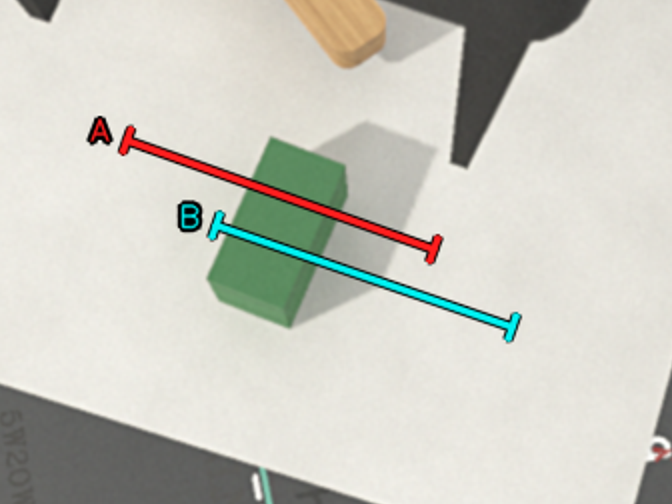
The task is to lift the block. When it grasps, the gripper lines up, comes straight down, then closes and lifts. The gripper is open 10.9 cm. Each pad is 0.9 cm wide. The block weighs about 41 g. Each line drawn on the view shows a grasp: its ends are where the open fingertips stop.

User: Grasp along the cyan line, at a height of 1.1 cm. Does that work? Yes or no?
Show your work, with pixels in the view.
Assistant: Open fingertips: [216, 225] and [512, 327]
Way in: clear.
The fingers overlap it by 1.9 cm from their tips.
Width at the pads: 2.7 cm
Once gripped, the pads press on it head-on.
Weight: about 41 g
Center of mass: [280, 234], 0.4 cm horizontally from the middle of where it's gripped
The pads can hold that.
Answer: Yes
